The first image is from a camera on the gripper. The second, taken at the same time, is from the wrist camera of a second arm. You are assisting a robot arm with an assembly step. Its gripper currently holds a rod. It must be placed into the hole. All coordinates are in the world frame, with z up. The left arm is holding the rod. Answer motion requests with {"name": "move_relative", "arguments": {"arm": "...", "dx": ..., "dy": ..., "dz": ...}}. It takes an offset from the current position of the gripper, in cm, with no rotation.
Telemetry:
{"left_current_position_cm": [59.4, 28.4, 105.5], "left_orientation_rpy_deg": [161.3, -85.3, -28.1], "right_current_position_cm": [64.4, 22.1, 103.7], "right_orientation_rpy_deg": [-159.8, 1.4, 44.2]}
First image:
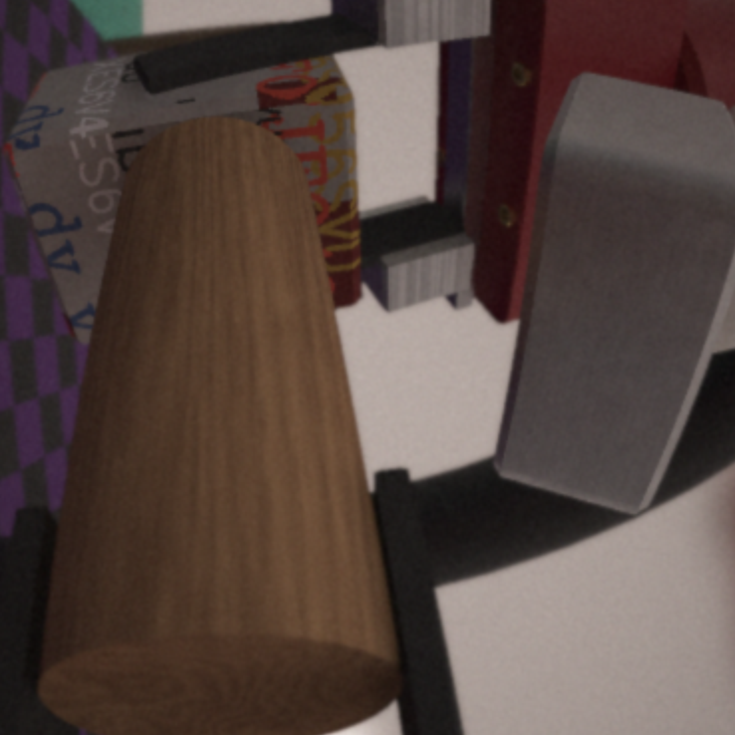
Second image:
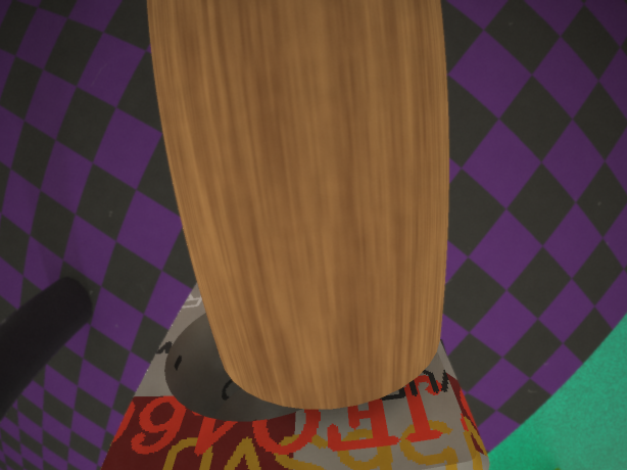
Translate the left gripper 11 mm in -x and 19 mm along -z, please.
{"name": "move_relative", "arguments": {"arm": "left", "dx": -1.1, "dy": 0.0, "dz": -1.9}}
